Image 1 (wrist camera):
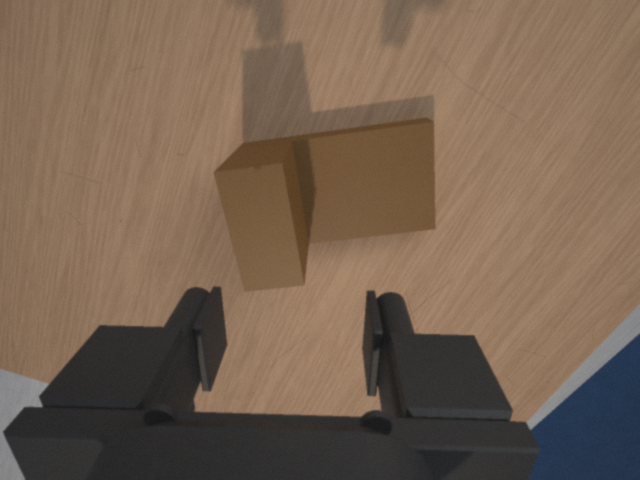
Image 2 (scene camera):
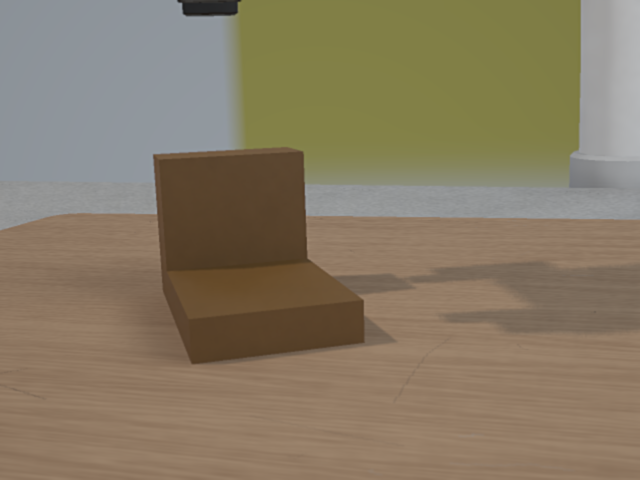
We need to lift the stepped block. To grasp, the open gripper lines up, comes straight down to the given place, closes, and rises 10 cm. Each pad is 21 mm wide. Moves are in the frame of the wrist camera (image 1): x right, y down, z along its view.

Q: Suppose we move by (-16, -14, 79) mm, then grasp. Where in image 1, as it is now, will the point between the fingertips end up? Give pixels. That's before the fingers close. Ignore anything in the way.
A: (272, 256)

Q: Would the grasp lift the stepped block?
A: Yes.
